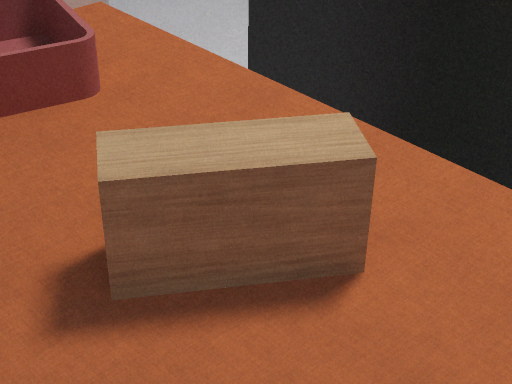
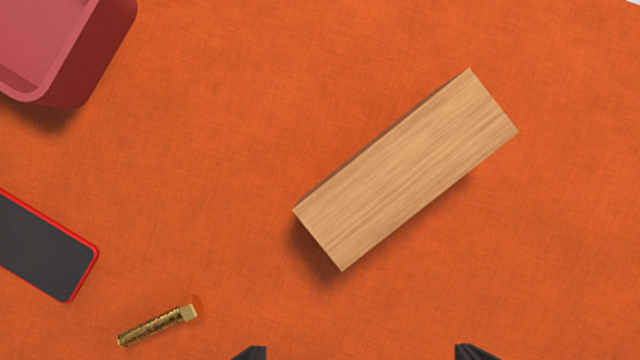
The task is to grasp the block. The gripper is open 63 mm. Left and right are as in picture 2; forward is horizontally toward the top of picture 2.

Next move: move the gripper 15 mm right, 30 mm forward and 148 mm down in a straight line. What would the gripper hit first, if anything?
Nothing
